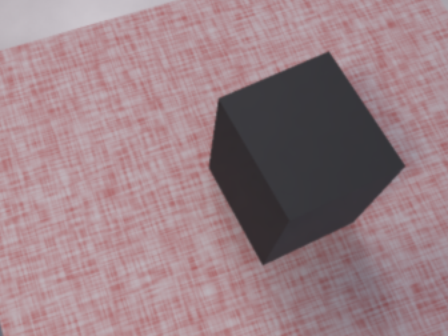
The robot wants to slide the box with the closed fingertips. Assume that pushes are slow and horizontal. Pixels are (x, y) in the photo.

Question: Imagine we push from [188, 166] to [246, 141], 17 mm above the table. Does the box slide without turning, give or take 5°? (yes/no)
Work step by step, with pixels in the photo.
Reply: In the photo, it goes mostly right.
The center of mass is at [293, 167]. Projected to the push's height, it's at [284, 184].
The push's line passes above the center of mass.
Pushing right, above the center of mass, turns it clockwise.
Answer: no
